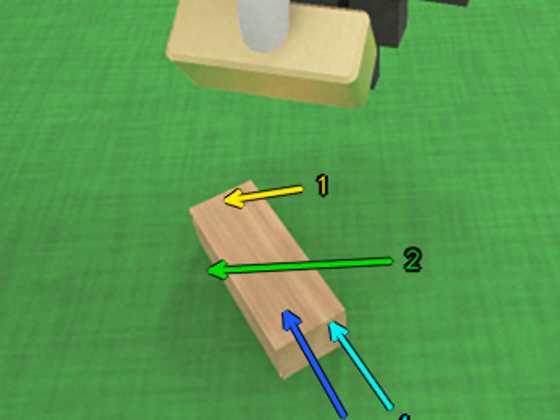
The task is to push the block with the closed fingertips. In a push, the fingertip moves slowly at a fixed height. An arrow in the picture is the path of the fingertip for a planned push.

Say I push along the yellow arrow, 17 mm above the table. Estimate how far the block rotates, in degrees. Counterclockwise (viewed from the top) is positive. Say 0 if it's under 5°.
19
